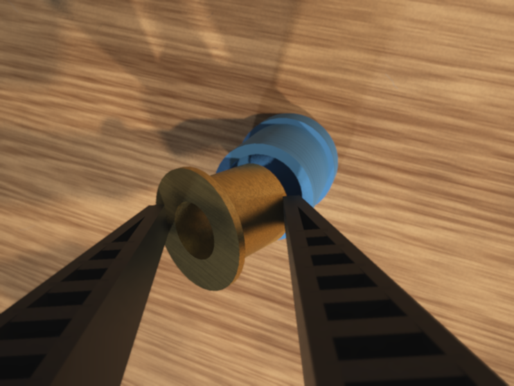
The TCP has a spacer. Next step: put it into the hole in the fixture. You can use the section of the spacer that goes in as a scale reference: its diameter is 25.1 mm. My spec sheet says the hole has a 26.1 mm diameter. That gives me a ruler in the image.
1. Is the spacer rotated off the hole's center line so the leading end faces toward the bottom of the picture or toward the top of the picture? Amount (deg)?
0.6 degrees down

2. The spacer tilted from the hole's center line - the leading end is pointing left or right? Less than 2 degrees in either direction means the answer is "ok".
Right

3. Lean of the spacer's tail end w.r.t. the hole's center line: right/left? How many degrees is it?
23.7 degrees left

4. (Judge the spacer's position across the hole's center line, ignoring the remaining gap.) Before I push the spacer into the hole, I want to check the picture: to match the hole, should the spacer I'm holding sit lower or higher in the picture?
higher

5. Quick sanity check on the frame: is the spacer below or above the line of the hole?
Below

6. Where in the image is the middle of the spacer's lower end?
(257, 203)

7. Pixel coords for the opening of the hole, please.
(261, 194)

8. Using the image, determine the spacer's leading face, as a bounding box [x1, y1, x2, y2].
[228, 163, 289, 242]

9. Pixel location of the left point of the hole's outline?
(223, 189)

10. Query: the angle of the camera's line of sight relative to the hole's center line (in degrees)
28.9

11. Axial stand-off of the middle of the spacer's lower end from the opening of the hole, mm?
5.2 mm

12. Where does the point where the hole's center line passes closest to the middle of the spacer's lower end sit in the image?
(256, 200)

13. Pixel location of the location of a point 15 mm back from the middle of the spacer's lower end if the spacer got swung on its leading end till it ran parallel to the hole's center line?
(239, 225)

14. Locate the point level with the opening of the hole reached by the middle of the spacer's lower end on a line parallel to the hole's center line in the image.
(262, 197)
